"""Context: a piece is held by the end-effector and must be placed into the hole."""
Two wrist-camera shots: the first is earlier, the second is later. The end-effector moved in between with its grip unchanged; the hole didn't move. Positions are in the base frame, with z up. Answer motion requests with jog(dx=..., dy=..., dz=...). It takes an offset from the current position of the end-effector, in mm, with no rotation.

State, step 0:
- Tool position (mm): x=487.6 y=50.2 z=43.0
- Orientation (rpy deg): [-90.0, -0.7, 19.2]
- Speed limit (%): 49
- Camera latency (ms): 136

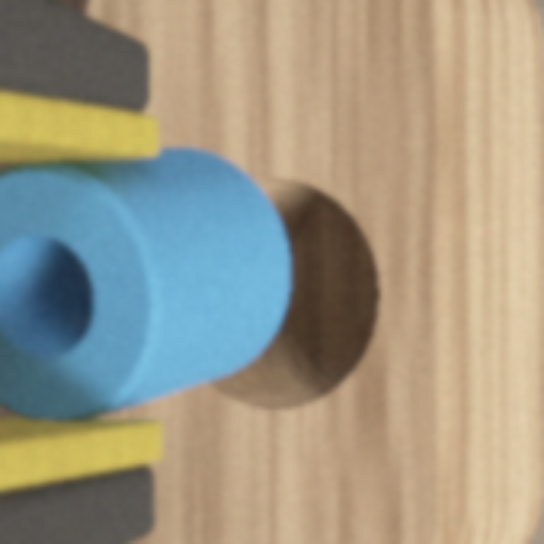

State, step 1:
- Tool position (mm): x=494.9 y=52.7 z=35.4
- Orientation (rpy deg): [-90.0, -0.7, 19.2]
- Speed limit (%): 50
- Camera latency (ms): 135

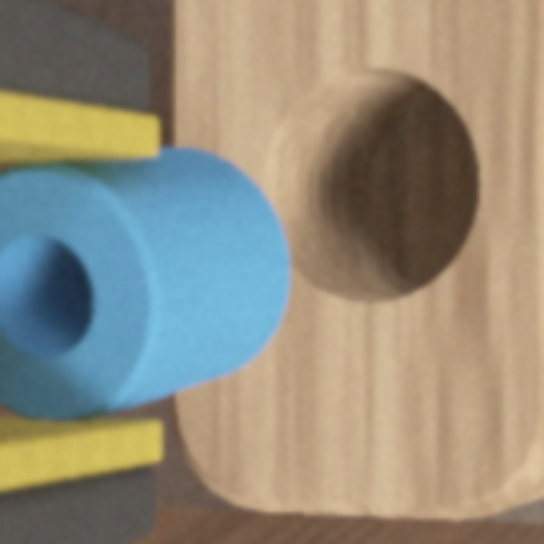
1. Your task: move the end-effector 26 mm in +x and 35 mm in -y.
jog(dx=26.0, dy=-35.0, dz=0.0)
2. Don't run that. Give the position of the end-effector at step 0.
x=487.6 y=50.2 z=43.0
